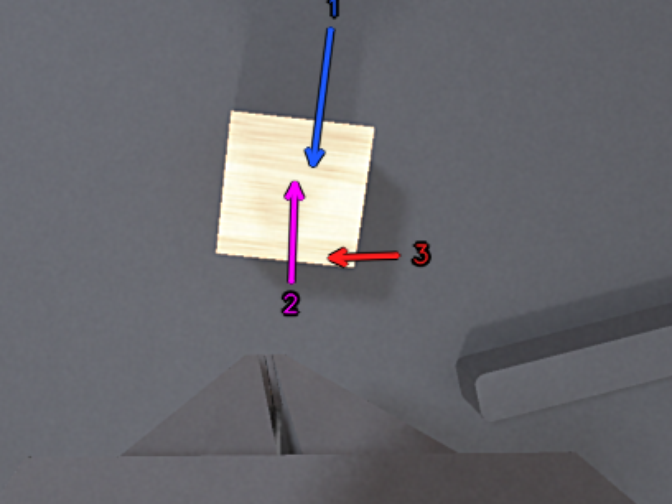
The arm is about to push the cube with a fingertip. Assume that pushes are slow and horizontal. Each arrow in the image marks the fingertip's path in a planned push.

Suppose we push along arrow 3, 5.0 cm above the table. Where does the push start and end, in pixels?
From (396, 255) to (331, 257)

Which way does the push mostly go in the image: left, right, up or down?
left

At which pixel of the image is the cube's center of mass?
(286, 186)

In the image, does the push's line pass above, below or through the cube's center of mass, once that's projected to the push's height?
Below it

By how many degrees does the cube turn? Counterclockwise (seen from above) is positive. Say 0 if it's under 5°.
-17
